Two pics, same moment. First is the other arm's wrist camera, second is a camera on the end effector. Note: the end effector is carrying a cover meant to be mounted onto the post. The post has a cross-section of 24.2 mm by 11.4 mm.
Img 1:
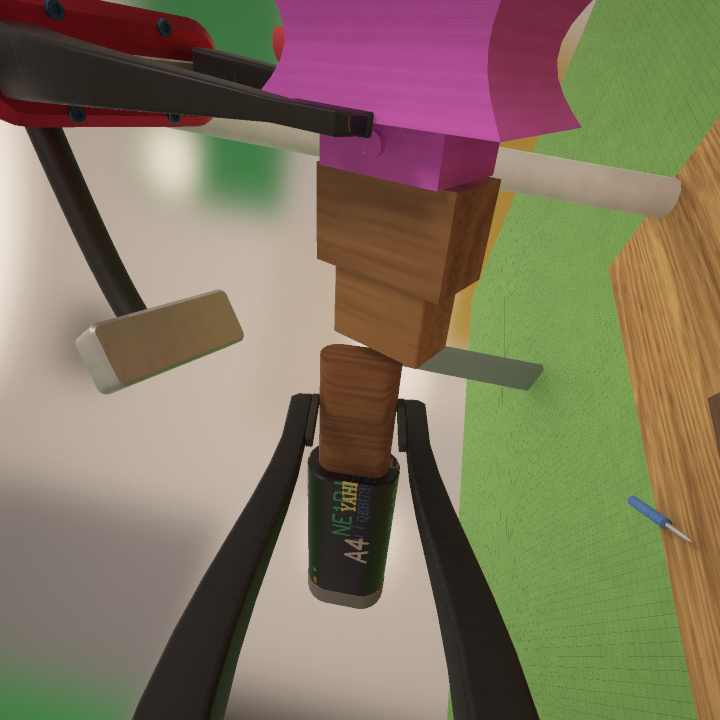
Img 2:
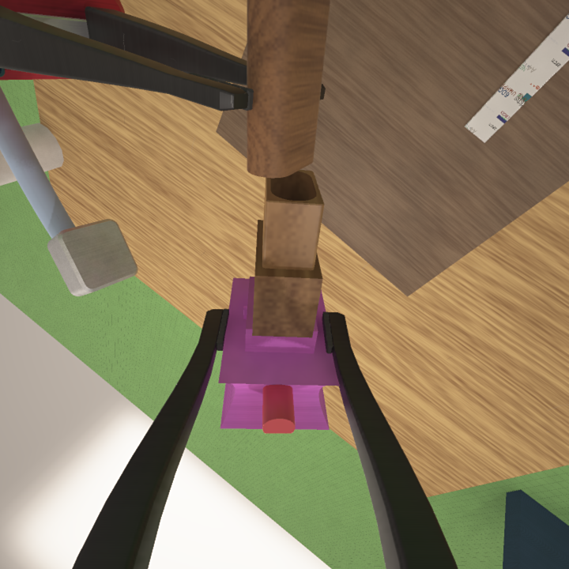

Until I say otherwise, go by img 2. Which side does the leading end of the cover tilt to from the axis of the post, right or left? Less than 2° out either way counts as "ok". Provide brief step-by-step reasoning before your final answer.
Leading end at [292, 183]
50 mm back along its center line: [279, 313]
If it were straight, that would be at [282, 314]
The difference has a component of 3.0 px left
At about 2.65 px/mm, that's 3.0 / 2.65 = 1.1 mm
Its tail end leans asin(1.1 / 50) = 1° that way, so its leading end points right
Answer: ok
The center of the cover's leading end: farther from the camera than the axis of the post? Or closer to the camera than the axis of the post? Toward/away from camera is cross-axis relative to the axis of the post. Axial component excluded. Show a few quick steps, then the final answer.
Img 2: leading end at [292, 183], post at [281, 164]
Img 1: leading end at [388, 338], post at [361, 356]
Let g be the gap along the axis, d the offset away from img 2's camera, and s the offset to the right in img 2
s ≈ 3.3 mm
In img 2 it looks 5.0 mm out along the axis: 0.96 g - 0.27 d = 5.0
In img 1 it looks 7.3 mm across the axis (right is positive): 0.84 d + 0.55 s = 7.3
Solving: g = 7.0 mm, d = 6.5 mm
Answer: Farther
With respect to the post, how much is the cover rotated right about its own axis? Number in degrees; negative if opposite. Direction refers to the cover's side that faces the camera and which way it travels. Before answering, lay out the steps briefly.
Across its leading end, its midline runs from [266, 182] to [318, 185]
Matched to the post, that would run from [269, 177] to [316, 190]
So it's rolled about 31° right
Answer: 31
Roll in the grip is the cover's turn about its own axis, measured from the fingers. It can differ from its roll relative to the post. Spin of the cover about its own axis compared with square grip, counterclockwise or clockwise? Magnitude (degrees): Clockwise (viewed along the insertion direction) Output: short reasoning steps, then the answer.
Across its leading end, its midline runs from [266, 182] to [318, 185]
Square in the fingers, that would run from [266, 181] to [318, 186]
So it's rolled about 2° clockwise
Answer: Clockwise, 2°
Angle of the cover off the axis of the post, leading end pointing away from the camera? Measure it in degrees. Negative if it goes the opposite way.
-1
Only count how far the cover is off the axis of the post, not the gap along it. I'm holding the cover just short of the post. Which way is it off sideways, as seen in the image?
Right.
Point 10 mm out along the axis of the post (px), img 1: [363, 326]
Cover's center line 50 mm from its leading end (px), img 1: [409, 140]
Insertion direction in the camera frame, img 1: [-0.06, 0.84, 0.54]
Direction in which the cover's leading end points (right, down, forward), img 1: [-0.05, 0.83, 0.56]
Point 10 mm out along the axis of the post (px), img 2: [279, 200]
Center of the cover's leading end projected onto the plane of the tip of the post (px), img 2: [294, 159]
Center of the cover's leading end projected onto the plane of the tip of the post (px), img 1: [386, 359]
